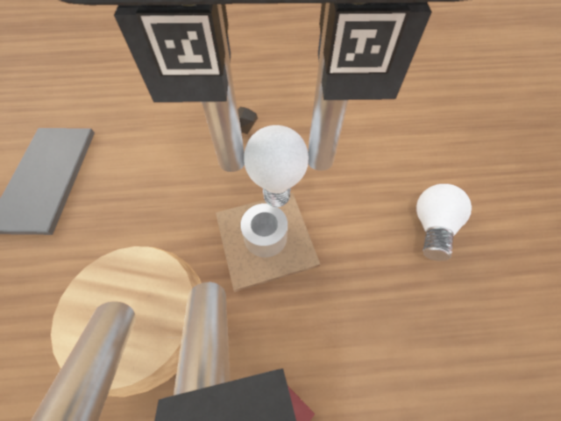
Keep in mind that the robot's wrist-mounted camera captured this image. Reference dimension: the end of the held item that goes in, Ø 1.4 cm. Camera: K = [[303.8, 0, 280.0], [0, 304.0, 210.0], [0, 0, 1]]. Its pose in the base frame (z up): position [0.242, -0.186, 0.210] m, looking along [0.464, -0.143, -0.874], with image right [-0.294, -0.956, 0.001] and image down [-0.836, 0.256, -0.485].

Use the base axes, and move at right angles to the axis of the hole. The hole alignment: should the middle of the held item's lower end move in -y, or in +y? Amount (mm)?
+y, 9.6 mm

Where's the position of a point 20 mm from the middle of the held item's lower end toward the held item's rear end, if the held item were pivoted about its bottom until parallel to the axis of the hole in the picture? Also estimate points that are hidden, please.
[276, 173]

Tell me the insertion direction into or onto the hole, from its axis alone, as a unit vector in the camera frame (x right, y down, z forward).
[0.00, 0.49, 0.87]

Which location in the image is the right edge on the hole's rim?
[278, 223]

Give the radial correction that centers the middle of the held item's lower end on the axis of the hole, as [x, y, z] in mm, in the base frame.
[-8.2, 9.6, 0.0]

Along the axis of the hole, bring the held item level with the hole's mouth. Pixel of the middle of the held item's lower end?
[277, 206]

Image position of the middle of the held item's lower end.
[276, 196]

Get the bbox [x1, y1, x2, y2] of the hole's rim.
[250, 211, 278, 236]

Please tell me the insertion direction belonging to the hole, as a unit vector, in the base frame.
[0.00, 0.00, -1.00]

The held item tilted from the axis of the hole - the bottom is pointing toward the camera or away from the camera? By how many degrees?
0.0 deg

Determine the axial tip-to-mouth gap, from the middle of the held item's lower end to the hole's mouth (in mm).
10.6 mm

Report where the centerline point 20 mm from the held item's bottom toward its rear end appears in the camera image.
[276, 173]

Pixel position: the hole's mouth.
[264, 224]

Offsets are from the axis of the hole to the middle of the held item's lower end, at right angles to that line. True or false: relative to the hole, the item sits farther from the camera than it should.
True

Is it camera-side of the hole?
No.

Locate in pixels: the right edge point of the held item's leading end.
[289, 195]

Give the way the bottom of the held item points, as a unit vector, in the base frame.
[0.00, 0.00, -1.00]
